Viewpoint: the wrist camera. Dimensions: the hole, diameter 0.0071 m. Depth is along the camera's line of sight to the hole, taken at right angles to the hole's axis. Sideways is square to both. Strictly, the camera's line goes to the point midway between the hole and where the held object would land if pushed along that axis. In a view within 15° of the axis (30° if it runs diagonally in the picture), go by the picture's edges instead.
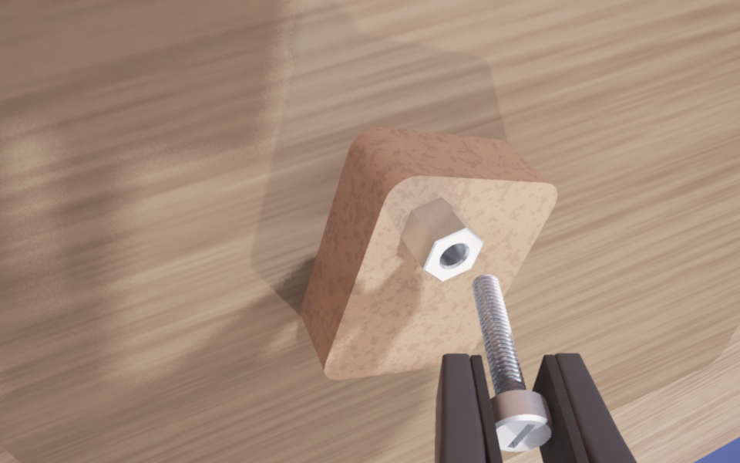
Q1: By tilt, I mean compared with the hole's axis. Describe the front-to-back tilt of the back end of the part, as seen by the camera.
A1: Leaning toward the camera
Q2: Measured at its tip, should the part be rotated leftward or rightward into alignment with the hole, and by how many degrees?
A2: Leftward, 18°
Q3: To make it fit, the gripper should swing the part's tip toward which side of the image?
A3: Left
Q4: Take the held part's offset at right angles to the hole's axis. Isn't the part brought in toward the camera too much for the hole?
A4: Yes
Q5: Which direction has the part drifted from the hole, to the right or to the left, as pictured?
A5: It has drifted to the right.
